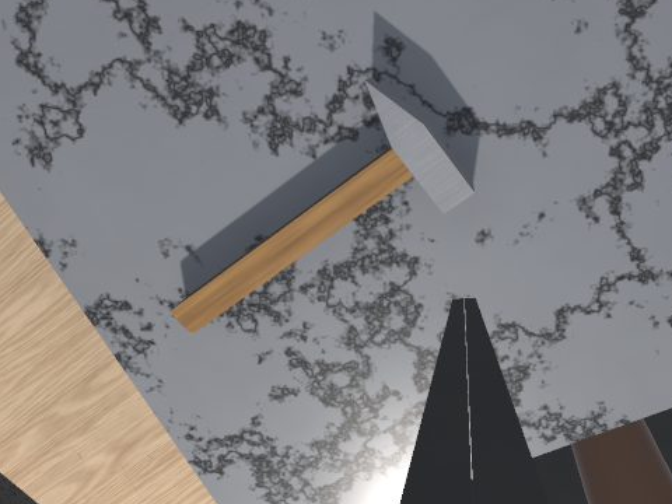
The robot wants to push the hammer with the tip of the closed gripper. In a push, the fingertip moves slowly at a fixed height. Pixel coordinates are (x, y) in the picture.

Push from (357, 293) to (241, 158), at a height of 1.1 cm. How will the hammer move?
It slides, and turns clockwise by about 40° (seen from above).
